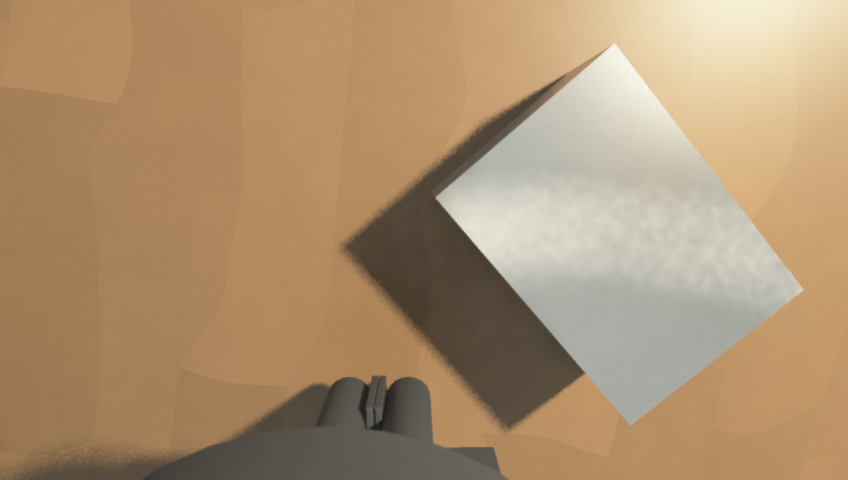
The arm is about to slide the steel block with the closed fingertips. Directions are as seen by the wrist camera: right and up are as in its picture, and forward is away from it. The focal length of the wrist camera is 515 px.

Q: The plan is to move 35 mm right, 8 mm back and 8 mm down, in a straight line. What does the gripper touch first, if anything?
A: Nothing

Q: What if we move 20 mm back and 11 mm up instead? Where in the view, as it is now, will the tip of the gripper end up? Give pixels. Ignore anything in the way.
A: [372, 383]

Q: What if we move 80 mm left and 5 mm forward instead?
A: [102, 399]
